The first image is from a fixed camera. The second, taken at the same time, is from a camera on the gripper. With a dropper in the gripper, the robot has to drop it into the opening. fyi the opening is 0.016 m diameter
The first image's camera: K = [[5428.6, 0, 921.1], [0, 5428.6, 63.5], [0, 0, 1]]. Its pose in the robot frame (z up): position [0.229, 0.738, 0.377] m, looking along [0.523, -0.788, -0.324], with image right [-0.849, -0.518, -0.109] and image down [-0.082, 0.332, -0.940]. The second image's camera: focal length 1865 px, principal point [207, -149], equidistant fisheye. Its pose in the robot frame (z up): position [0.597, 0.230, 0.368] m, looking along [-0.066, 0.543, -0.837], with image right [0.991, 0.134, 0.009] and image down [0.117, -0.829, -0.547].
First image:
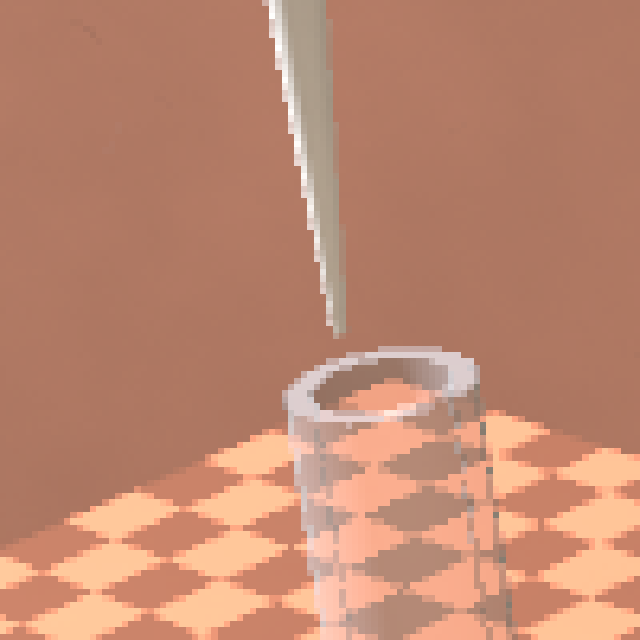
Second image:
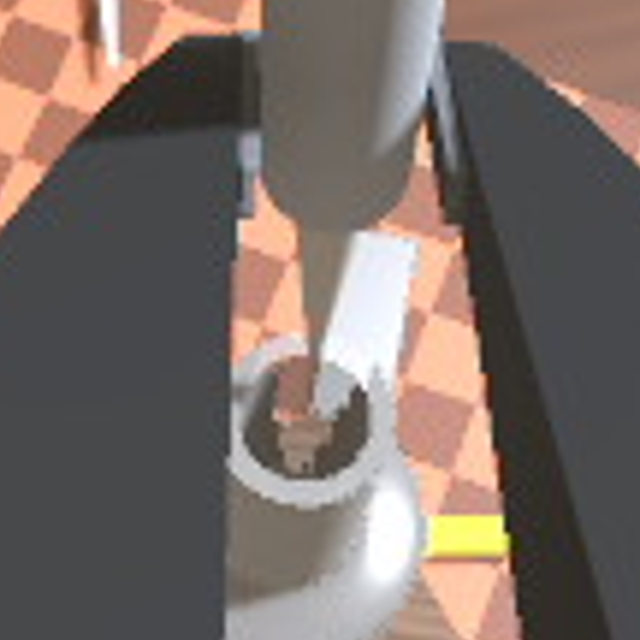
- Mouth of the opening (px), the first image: [380, 385]
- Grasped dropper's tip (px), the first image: [339, 331]
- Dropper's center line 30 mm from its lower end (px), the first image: [307, 83]
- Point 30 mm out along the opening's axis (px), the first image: [343, 139]
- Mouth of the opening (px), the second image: [305, 418]
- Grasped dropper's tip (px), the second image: [314, 351]
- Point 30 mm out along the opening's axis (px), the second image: [321, 341]
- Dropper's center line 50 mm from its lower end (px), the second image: [332, 187]
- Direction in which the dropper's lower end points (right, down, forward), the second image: [0.02, 0.55, 0.84]
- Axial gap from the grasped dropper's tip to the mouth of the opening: 9 mm
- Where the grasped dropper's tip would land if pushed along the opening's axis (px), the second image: [310, 373]
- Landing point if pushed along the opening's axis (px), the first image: [351, 404]
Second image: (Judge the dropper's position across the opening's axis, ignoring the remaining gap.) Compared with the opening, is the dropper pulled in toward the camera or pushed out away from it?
Pushed out
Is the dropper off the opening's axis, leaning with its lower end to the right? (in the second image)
Yes
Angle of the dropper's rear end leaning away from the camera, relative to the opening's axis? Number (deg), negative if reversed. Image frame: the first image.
-1
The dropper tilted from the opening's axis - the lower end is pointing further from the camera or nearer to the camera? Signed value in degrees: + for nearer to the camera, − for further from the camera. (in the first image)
-1
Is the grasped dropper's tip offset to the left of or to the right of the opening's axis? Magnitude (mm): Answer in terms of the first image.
Left, 4 mm
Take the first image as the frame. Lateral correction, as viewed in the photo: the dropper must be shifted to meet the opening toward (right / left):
Right
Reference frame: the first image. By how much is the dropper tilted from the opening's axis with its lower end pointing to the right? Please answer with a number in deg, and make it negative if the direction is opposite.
-1
